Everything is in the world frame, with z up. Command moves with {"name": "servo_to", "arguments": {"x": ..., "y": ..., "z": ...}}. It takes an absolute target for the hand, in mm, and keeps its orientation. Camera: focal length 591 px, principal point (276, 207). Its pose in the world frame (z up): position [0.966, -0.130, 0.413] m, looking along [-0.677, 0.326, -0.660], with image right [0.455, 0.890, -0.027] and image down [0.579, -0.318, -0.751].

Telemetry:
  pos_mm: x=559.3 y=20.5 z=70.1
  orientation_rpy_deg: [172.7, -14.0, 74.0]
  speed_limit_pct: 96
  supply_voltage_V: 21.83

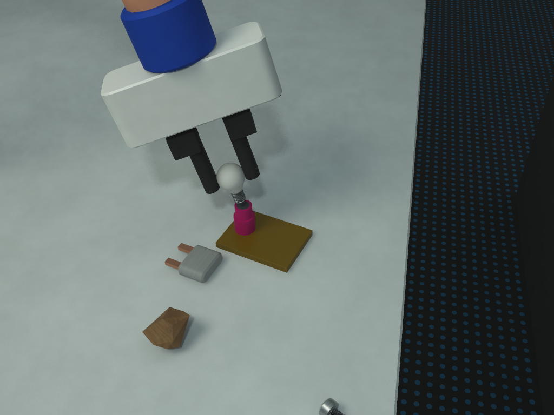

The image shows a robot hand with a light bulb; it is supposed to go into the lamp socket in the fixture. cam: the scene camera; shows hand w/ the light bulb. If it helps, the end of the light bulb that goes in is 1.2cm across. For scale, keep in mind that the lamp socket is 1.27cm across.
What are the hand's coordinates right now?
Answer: x=559.3 y=20.5 z=70.1

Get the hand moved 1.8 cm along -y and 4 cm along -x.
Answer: {"name": "servo_to", "arguments": {"x": 519.3, "y": 2.5, "z": 70.1}}
